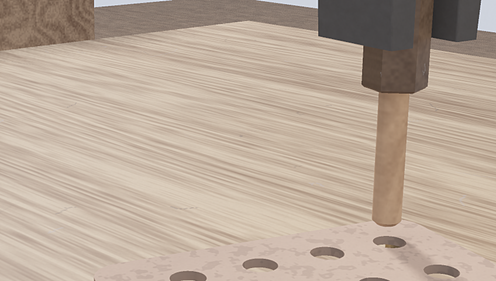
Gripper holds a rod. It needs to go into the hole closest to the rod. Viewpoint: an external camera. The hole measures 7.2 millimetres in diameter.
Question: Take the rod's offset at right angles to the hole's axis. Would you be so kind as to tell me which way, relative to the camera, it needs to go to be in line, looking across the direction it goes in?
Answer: Toward the camera
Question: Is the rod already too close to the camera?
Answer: No
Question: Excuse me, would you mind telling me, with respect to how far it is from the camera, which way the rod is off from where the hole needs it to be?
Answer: Too far from the camera
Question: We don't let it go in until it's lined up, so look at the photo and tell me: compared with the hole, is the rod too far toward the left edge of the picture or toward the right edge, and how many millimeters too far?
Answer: Toward the left edge, 1.0 mm
